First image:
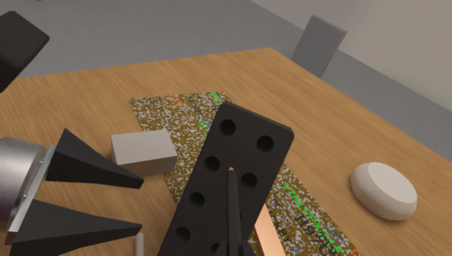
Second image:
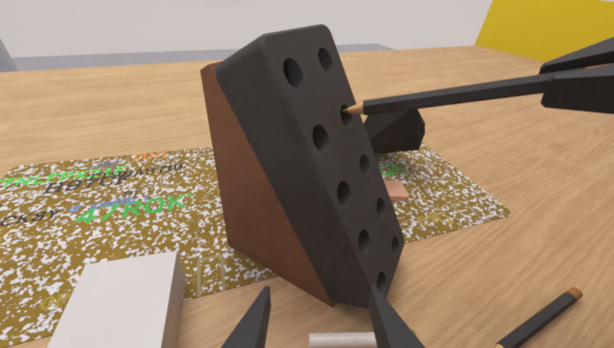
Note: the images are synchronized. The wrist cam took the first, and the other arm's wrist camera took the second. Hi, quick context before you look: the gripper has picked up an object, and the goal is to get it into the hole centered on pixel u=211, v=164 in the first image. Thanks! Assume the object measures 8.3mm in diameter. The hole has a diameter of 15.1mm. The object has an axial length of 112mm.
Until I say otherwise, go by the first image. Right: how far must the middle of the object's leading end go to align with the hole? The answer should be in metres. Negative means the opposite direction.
-0.018
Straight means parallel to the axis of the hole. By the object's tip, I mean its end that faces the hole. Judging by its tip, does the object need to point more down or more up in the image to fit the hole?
down
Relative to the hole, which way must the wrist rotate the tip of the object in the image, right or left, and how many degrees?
Right, 6 degrees
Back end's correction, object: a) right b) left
b
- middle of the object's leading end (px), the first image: (231, 167)
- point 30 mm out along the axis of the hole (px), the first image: (205, 172)
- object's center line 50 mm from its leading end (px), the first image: (232, 202)
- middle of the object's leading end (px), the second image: (343, 111)
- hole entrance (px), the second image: (320, 138)
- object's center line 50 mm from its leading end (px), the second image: (442, 97)
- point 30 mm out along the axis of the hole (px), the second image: (371, 125)
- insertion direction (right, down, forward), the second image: [-0.78, 0.13, 0.61]
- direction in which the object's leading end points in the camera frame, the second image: [-0.92, 0.05, 0.39]
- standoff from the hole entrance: 0.009 m
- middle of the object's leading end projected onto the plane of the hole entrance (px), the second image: (329, 115)
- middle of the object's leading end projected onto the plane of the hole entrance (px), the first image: (232, 164)
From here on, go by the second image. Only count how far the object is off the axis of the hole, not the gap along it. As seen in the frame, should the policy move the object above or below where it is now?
Below
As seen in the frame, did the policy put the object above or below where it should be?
Above
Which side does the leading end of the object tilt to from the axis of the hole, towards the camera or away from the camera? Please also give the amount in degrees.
towards, 13 deg
